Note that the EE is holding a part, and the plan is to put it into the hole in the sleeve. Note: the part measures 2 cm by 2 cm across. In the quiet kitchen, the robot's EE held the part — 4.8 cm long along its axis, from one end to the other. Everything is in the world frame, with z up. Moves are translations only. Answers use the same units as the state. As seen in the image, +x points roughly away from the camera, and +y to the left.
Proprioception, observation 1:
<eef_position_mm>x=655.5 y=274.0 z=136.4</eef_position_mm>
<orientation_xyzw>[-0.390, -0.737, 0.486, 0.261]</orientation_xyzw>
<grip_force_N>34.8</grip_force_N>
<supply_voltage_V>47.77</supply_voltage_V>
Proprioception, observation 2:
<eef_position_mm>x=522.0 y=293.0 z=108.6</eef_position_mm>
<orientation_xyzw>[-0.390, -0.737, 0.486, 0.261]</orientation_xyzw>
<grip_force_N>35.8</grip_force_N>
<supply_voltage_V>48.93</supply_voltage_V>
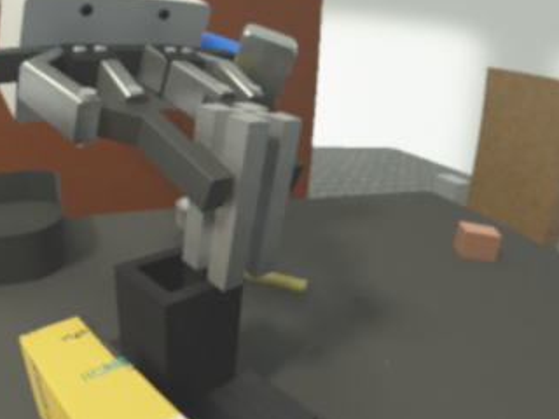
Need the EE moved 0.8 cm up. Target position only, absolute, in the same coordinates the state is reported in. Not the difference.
x=522.0 y=293.0 z=116.6
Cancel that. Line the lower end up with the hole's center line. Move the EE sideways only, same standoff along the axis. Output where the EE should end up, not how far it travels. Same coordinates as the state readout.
x=527.5 y=308.3 z=108.6
